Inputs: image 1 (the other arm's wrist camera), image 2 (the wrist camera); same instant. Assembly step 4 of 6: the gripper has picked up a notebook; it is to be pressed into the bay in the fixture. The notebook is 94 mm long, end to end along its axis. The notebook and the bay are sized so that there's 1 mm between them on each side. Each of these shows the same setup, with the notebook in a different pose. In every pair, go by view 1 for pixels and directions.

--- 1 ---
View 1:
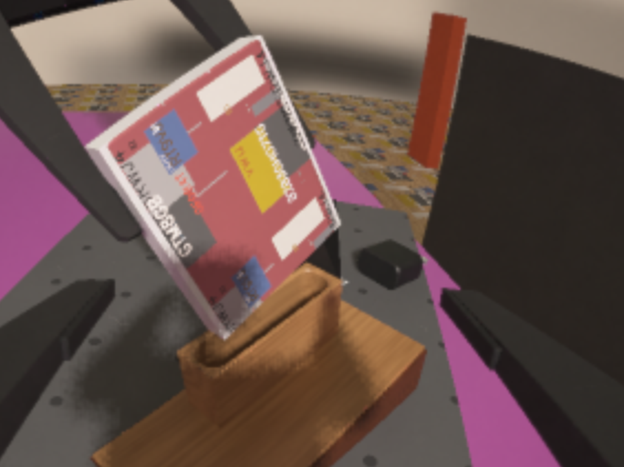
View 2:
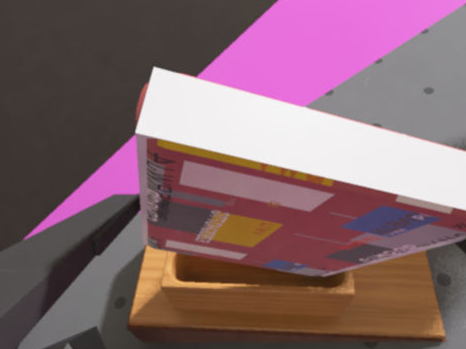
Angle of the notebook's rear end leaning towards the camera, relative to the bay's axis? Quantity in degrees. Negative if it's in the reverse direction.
+2
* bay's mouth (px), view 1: (265, 313)
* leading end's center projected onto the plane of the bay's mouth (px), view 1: (278, 305)
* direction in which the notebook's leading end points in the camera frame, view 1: [0.40, 0.71, 0.58]
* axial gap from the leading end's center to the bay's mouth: 19.0 mm

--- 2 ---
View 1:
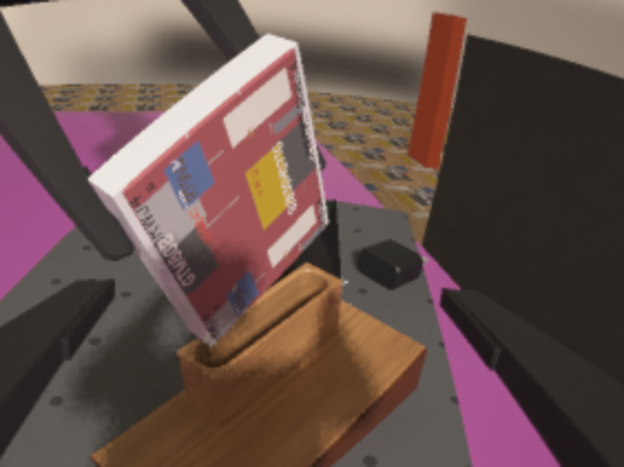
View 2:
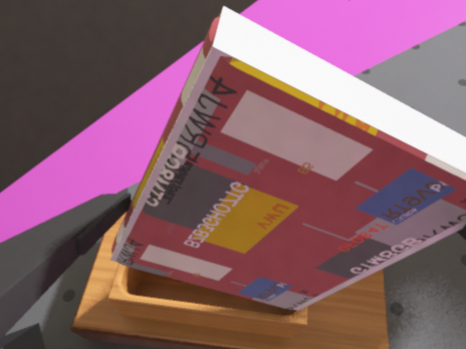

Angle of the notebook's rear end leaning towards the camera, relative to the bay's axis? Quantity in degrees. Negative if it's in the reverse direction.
+19
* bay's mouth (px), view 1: (265, 313)
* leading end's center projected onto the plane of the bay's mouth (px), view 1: (264, 312)
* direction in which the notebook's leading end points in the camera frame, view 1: [0.22, 0.54, 0.81]
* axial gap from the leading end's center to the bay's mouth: 22.6 mm
